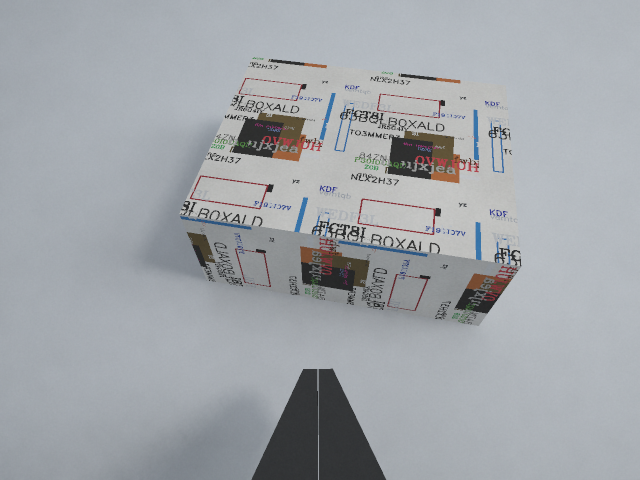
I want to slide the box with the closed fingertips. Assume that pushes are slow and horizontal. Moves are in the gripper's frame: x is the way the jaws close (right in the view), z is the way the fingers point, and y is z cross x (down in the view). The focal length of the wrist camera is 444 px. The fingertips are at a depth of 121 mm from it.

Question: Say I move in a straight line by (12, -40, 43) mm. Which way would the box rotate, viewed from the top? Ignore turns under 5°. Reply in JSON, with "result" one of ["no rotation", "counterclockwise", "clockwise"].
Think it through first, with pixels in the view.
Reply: The push goes from (318, 391) to (352, 220).
In the view, it goes mostly up.
The center of mass is at (357, 181). Projected to the push's height, it's at (359, 164).
The push's line passes through the center of mass.
Pushing up, through the center of mass, slides it with almost no turn.
Answer: {"result": "no rotation"}
